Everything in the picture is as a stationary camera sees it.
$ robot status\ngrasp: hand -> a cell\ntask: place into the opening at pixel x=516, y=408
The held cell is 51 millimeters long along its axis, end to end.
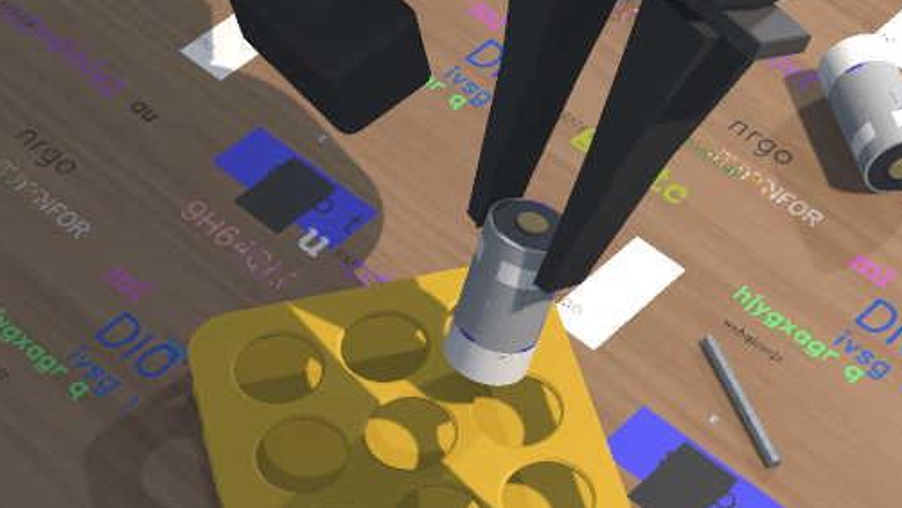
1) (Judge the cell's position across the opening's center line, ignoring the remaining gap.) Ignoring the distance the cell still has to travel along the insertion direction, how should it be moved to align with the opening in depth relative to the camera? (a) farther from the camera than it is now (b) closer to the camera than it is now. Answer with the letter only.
b
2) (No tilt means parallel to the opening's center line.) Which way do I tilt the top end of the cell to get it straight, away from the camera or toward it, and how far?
Toward the camera, 14 degrees
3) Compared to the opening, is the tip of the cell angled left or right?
Left.
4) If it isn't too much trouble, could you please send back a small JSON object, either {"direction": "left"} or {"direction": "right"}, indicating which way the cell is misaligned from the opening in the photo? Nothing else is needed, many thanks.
{"direction": "left"}
